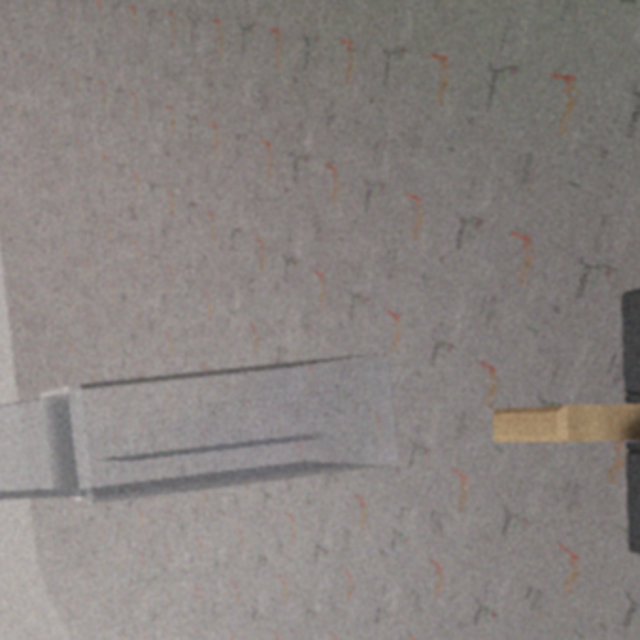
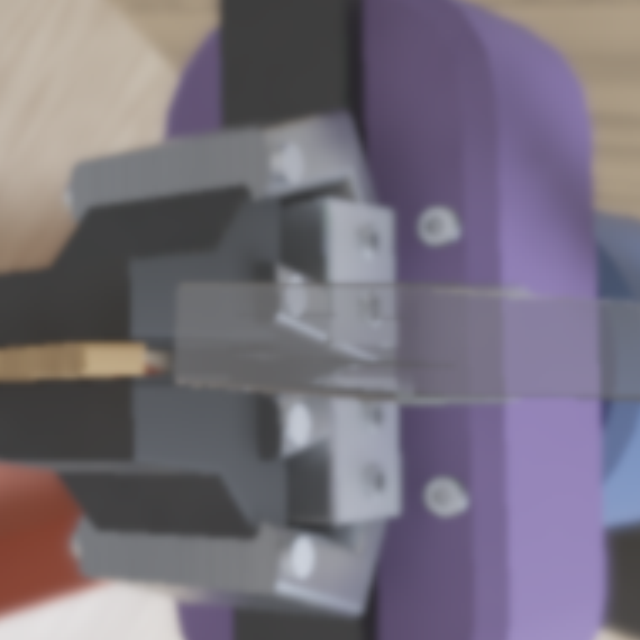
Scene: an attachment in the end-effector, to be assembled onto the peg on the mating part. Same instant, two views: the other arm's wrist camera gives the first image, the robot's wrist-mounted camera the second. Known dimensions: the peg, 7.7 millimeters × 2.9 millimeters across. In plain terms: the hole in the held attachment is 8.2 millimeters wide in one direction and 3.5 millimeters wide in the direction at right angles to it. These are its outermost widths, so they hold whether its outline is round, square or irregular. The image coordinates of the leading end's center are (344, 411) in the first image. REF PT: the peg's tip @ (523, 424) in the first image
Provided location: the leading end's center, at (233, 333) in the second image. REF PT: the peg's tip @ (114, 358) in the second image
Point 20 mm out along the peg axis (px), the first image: (305, 429)
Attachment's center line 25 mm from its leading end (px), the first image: (49, 445)
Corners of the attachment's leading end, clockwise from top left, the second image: (174, 282), (292, 285), (288, 382), (171, 383)
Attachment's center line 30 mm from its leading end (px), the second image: (541, 346)
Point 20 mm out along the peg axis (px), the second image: (262, 348)
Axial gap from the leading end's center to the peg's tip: 16.5 mm
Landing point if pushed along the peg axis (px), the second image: (113, 343)
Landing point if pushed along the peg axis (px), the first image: (522, 408)
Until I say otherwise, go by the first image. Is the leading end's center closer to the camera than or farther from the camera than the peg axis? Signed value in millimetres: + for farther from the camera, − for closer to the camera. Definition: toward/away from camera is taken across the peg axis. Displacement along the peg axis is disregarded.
0.1
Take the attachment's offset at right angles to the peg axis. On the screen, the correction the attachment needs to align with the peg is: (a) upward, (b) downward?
(b) downward
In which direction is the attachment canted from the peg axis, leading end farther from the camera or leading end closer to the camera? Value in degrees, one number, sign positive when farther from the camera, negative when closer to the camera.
0
